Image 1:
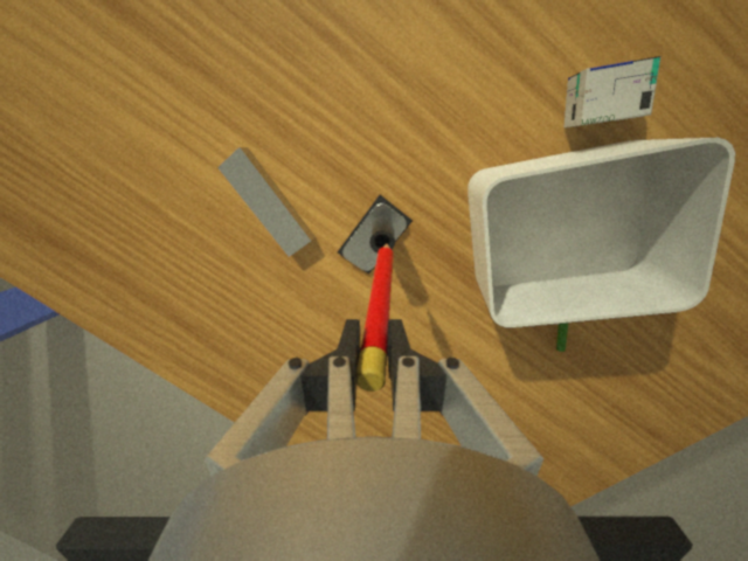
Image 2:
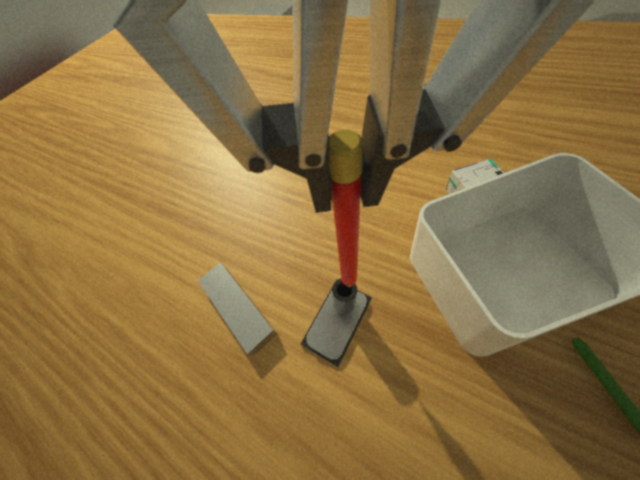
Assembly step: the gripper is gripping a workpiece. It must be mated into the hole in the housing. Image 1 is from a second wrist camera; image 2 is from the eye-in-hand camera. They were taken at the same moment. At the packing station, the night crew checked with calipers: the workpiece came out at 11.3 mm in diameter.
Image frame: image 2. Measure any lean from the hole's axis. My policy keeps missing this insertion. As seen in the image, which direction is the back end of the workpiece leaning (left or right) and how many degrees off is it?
Left, 2 degrees
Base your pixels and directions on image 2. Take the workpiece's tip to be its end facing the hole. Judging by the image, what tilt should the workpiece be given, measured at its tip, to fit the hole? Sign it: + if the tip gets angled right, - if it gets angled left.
-2°
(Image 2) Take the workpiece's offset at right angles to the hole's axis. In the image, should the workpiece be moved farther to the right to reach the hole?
No
